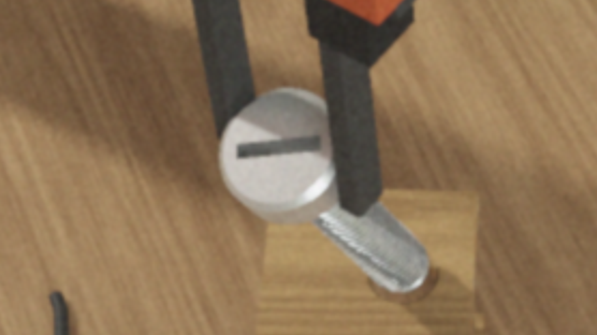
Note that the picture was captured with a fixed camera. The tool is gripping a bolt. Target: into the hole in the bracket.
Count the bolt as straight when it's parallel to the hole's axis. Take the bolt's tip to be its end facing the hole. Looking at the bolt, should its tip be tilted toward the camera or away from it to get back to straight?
toward
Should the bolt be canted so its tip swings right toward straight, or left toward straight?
Left
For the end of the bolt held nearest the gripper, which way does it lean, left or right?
left
